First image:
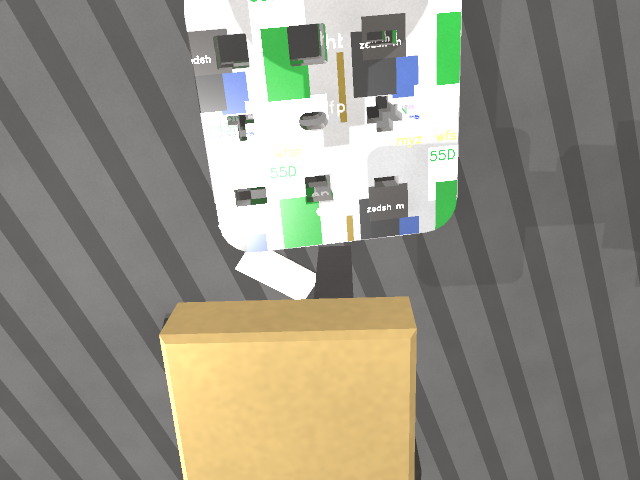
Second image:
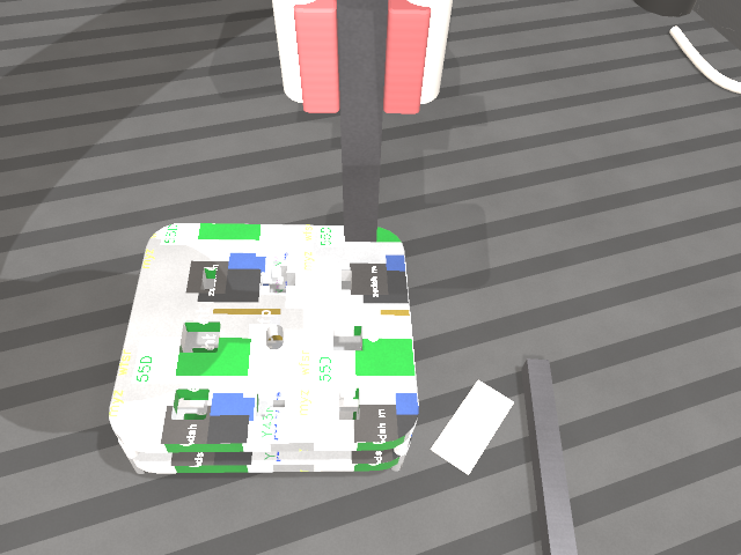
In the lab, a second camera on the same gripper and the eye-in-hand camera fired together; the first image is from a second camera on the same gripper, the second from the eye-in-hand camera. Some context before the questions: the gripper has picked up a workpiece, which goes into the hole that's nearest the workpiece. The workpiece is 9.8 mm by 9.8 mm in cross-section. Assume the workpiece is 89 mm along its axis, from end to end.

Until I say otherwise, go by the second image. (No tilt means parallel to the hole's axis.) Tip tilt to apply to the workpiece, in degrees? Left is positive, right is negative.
+2.5°
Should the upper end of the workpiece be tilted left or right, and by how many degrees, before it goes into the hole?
Right, 2.5 degrees
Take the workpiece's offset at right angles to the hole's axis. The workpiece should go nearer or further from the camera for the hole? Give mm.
Further, 2.5 mm.
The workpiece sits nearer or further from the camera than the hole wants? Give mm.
Nearer, 2.5 mm.
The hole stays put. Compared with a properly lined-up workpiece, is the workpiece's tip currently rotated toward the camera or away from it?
The tip is rotated 8.5° away from the camera.
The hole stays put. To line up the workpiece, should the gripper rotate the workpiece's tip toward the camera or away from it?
Rotate the tip 8.5° toward the camera.
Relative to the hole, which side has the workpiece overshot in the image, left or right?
Right
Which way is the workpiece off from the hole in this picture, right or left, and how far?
Right, 1.3 mm
